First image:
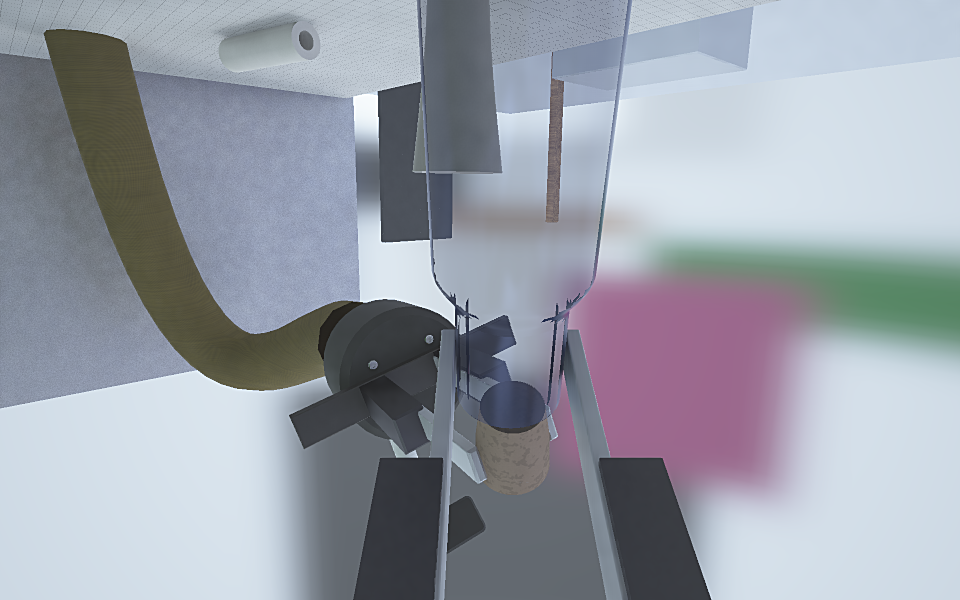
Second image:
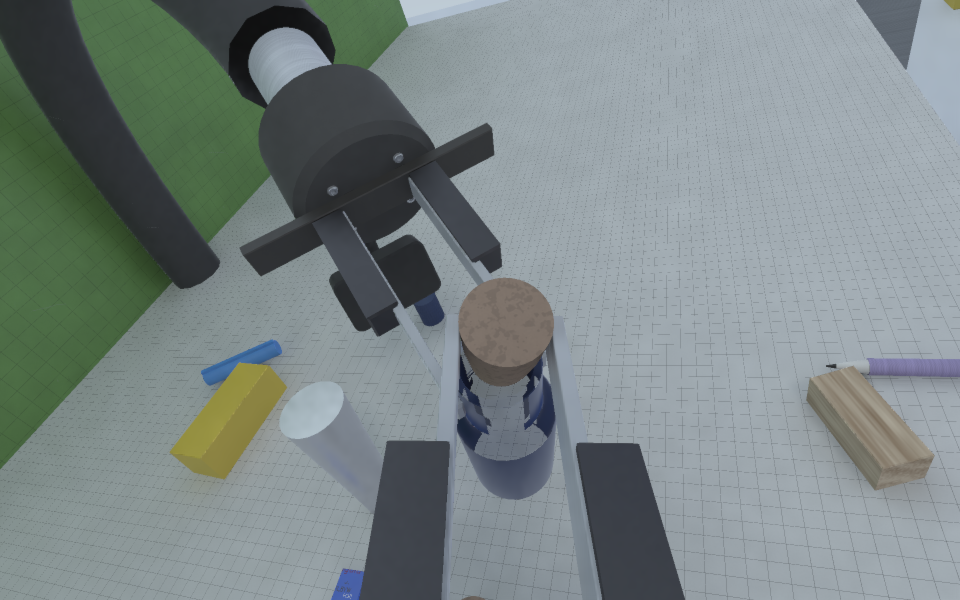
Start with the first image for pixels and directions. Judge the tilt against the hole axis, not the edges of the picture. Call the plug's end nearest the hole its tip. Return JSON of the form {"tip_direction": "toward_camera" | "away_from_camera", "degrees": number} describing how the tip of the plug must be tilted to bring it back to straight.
{"tip_direction": "away_from_camera", "degrees": 9}
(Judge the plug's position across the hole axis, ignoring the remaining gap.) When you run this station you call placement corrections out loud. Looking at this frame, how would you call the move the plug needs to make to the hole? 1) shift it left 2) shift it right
1
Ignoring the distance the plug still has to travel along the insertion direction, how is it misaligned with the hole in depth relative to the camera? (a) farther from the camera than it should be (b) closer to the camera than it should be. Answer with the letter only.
a
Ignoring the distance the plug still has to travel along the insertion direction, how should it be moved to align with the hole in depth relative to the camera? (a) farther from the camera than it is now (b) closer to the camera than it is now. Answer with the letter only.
b
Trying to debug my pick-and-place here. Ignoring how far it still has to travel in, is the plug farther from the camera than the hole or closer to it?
Farther
